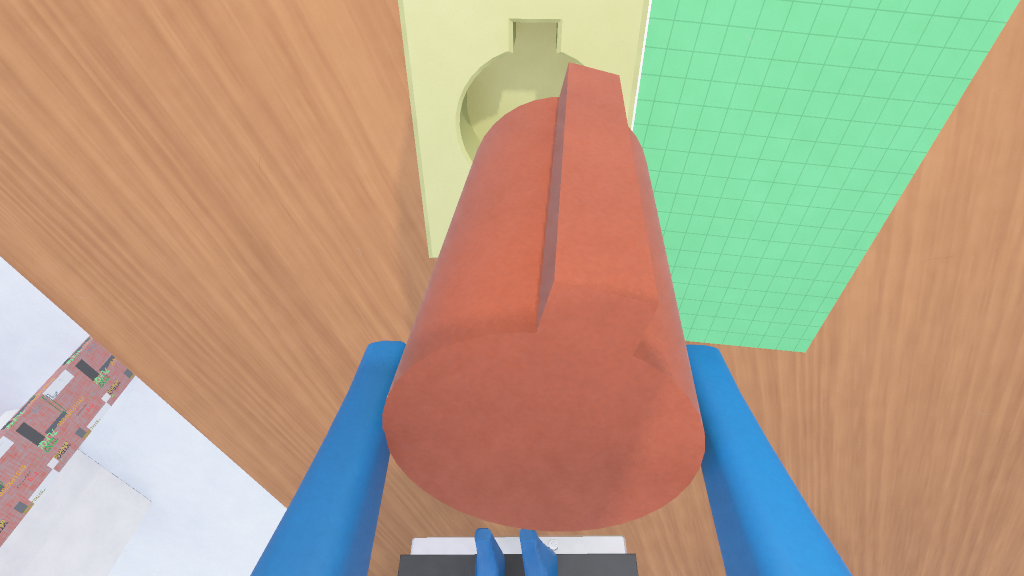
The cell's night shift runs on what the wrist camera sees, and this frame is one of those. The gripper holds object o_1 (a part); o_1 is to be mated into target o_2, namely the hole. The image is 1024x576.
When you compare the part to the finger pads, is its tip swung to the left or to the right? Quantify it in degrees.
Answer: 4.7 deg right
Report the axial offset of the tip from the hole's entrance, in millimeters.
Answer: 31
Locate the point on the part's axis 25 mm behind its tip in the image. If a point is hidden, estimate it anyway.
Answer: [553, 246]
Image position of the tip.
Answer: [558, 184]
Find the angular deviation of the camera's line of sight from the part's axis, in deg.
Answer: 27.3
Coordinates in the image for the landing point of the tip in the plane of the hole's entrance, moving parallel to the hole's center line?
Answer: [557, 129]
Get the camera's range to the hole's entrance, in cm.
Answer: 15.1 cm
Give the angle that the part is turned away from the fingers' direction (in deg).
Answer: 5.0
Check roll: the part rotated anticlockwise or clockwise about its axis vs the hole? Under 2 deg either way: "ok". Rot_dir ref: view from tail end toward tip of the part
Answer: Clockwise
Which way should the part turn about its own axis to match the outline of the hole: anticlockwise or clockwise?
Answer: Anticlockwise
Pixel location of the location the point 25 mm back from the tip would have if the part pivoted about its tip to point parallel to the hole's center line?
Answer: [559, 248]
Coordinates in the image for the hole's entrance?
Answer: [532, 129]
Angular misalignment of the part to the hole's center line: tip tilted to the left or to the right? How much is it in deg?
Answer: 2.6 deg right
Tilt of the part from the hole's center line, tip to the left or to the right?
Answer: Right
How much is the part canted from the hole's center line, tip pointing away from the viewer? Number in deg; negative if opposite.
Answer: 1.0
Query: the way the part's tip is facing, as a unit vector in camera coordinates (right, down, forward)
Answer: [0.10, -0.62, 0.78]
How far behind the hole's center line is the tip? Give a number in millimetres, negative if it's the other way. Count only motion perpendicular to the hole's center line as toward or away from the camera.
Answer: 0
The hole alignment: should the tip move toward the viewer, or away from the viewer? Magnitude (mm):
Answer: 0 mm
